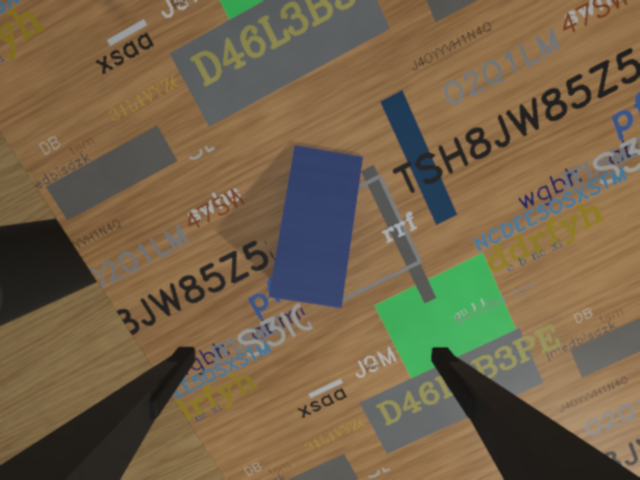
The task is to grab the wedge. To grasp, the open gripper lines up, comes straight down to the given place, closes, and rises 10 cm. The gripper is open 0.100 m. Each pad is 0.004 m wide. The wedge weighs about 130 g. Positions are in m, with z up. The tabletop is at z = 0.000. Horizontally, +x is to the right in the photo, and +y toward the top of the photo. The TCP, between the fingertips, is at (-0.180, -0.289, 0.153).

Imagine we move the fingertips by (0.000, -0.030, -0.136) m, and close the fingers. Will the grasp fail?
Yes.

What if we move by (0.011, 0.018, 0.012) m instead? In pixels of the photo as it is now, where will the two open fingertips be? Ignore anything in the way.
(211, 325) and (472, 325)

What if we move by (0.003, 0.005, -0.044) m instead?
(229, 305) and (410, 306)

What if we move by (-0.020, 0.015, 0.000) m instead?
(145, 321) and (385, 322)

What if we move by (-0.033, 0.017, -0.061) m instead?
(173, 276) and (342, 277)

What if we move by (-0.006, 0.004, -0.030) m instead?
(204, 316) and (400, 317)

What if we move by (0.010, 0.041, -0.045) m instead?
(239, 240) and (425, 241)

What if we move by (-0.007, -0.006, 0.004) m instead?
(176, 371) and (416, 371)
